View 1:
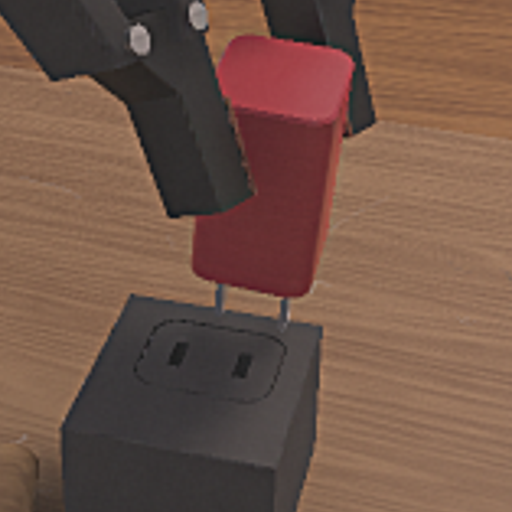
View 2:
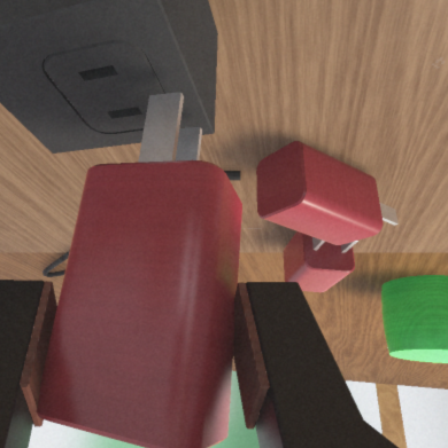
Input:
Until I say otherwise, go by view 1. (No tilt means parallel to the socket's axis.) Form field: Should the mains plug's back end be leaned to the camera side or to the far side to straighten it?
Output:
The back end should be leaned 5° to the far side.

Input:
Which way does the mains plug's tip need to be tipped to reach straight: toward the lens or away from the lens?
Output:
Toward the lens, by 5°.

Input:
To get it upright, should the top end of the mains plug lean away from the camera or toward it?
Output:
away

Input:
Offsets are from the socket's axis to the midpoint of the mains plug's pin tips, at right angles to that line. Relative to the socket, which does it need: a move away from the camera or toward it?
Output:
toward

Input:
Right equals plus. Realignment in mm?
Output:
-7.9 mm

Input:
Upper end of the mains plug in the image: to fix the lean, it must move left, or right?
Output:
left

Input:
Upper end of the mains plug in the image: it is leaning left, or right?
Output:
right

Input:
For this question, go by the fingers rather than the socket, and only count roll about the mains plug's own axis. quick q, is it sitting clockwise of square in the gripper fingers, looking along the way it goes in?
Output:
no
